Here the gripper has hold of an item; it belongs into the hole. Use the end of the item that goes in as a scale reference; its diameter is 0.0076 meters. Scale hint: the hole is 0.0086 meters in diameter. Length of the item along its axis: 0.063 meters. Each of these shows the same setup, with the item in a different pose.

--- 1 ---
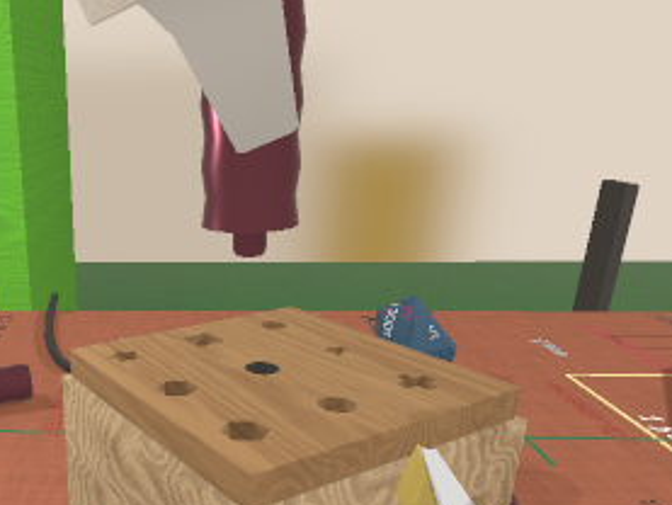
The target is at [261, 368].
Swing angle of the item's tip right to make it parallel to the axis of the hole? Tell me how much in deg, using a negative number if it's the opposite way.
-2
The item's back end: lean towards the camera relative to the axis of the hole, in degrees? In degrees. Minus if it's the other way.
1
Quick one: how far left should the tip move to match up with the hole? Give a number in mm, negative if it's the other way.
-4
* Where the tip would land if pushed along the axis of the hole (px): [243, 376]

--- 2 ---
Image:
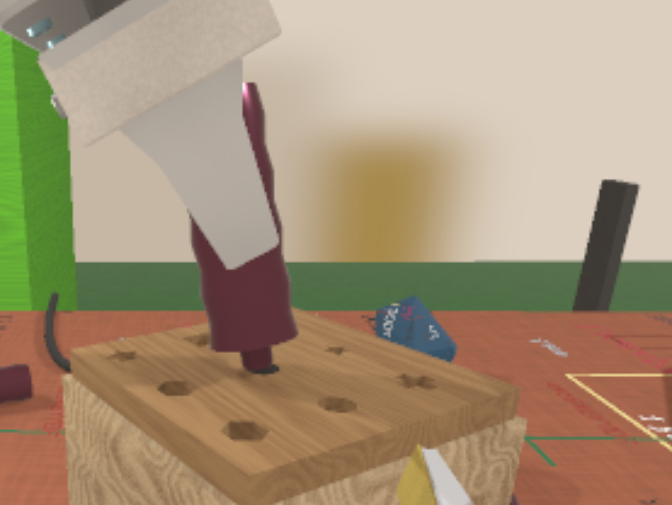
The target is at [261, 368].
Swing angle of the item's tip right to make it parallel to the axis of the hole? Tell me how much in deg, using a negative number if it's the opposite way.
-12
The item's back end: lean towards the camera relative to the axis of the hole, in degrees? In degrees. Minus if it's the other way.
-7
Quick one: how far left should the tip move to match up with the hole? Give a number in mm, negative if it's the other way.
-1
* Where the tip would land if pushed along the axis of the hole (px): [258, 373]

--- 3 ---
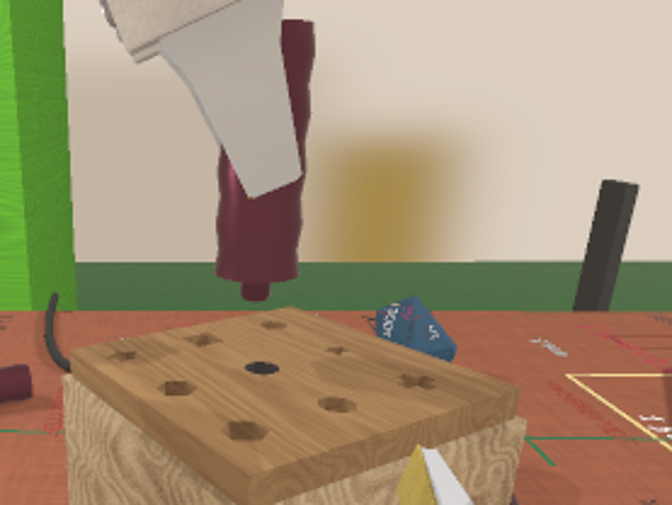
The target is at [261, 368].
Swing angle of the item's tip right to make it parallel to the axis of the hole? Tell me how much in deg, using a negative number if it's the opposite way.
0
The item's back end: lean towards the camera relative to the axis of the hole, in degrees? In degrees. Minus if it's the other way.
0
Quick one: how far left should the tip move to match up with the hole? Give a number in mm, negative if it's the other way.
-3
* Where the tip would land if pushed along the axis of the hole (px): [252, 350]

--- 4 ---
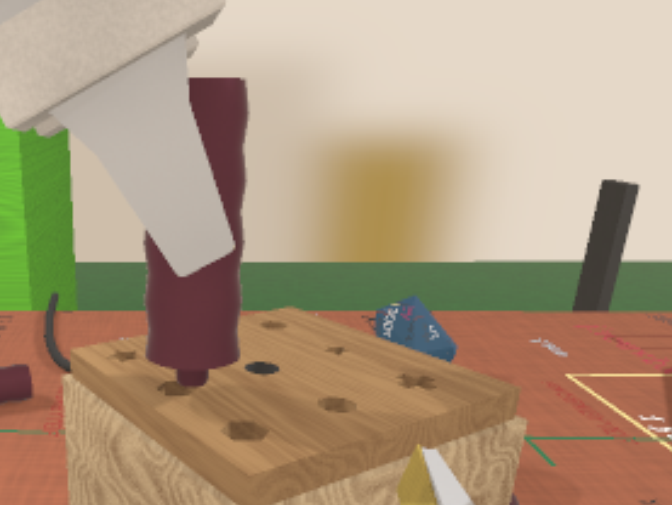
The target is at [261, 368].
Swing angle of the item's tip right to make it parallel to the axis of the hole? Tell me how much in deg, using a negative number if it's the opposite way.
0
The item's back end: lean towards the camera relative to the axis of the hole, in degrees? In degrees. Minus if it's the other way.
-2
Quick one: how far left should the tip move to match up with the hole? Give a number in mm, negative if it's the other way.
-16
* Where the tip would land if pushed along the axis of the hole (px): [191, 392]

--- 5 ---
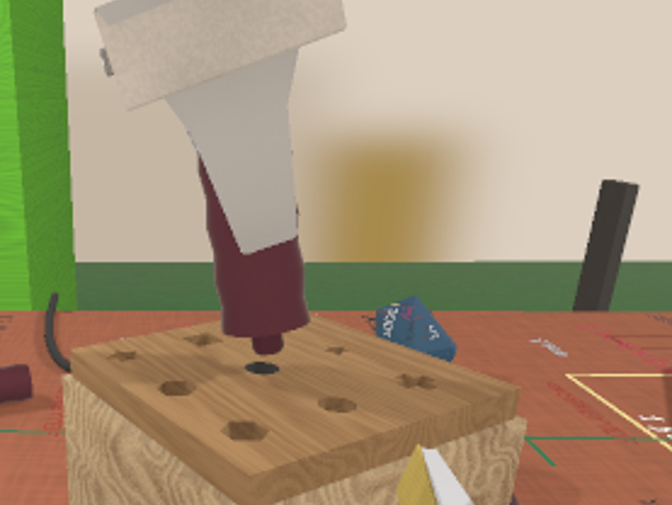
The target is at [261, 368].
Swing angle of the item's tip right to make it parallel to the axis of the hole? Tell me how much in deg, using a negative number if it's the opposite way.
-10
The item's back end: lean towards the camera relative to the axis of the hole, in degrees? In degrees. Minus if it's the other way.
-4
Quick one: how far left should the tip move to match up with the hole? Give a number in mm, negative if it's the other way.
1
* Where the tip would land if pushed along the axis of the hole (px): [267, 369]

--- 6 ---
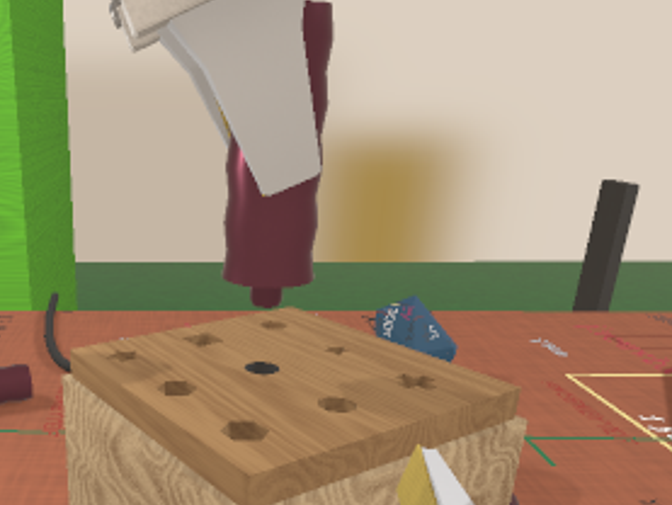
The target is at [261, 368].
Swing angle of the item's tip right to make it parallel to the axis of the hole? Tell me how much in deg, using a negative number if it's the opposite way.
0
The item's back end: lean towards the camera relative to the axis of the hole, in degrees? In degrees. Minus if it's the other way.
0
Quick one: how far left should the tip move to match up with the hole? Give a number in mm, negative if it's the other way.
0
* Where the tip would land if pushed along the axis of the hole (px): [261, 368]
